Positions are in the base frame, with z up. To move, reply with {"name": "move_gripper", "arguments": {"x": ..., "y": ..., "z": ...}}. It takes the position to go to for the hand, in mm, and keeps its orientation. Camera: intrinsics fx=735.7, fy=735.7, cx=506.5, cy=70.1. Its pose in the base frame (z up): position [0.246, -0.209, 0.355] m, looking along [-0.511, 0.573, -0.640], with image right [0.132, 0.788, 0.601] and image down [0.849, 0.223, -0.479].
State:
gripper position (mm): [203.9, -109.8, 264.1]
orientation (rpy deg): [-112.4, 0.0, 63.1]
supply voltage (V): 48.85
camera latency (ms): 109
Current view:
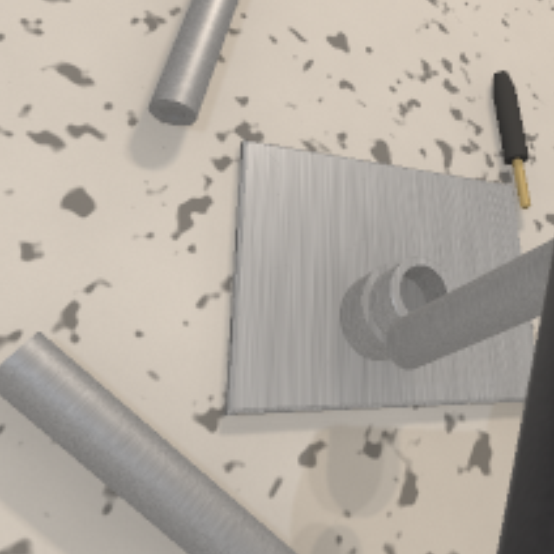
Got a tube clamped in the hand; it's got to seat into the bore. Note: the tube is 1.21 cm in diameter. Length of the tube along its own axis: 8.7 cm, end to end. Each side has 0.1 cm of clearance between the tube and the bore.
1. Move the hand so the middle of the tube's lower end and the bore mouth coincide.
{"name": "move_gripper", "arguments": {"x": 190.9, "y": -102.9, "z": 262.0}}
